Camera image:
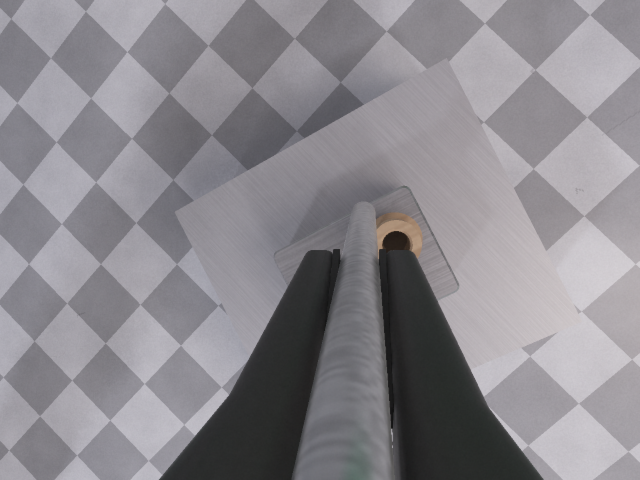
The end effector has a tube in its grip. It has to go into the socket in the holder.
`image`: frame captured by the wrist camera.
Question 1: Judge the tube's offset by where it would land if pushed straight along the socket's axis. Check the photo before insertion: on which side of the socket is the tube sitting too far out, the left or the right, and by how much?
The left, 9 mm

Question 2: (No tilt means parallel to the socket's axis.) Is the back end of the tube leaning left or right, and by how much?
Right, 2°

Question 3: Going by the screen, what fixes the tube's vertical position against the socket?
Bring it lower

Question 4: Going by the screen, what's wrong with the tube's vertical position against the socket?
It's high

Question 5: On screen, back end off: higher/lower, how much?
Lower, 10°
